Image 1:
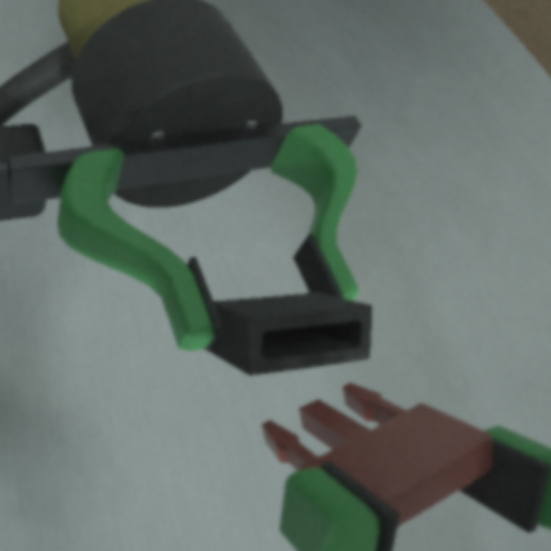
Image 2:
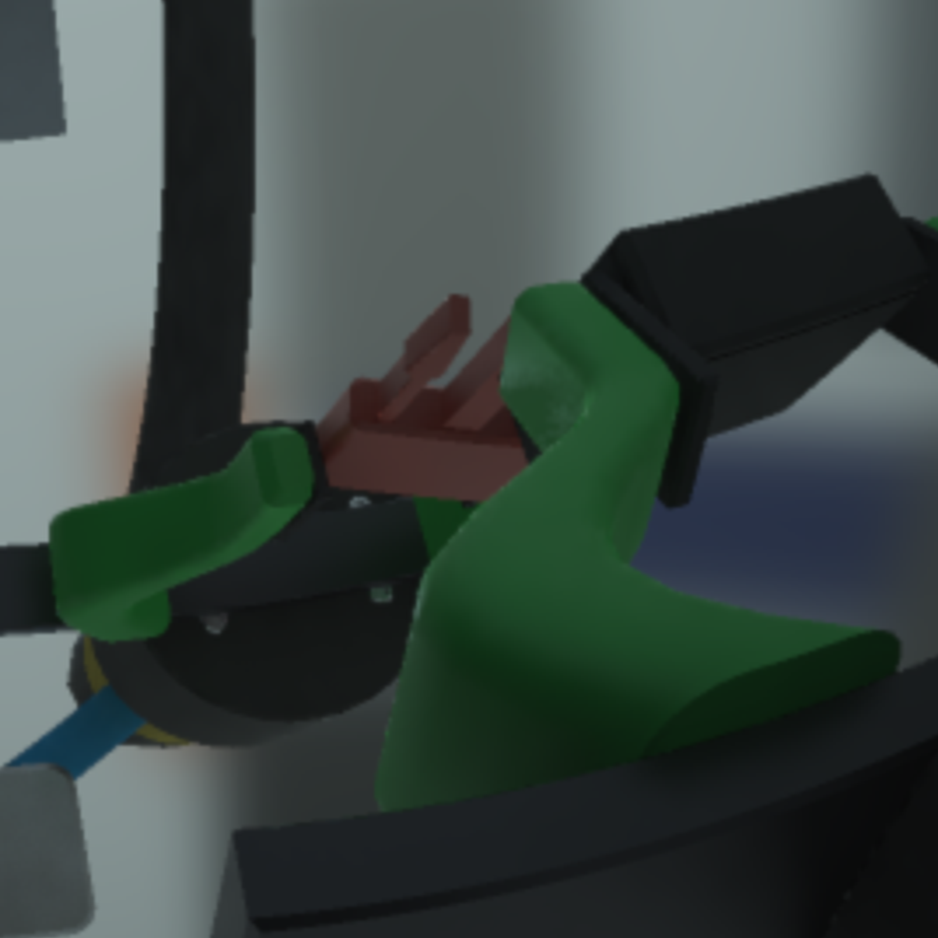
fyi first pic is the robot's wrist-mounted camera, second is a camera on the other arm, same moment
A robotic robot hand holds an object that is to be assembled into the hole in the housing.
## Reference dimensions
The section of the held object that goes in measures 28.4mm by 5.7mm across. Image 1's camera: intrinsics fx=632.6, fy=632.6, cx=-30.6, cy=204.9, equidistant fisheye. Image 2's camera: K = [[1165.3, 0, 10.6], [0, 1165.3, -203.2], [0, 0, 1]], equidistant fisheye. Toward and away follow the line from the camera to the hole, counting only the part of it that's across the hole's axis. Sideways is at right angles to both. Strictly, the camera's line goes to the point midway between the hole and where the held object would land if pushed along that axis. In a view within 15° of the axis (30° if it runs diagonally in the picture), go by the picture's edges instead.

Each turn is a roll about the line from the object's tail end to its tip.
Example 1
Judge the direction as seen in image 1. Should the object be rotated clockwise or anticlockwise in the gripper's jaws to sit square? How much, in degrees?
17° clockwise

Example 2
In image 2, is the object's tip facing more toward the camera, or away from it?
toward

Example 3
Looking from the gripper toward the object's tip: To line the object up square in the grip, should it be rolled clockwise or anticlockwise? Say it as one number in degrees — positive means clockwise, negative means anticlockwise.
17

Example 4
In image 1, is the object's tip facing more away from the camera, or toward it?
away

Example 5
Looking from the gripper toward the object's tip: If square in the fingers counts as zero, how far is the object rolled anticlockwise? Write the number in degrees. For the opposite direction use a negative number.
17

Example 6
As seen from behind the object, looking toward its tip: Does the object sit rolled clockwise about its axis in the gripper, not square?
no
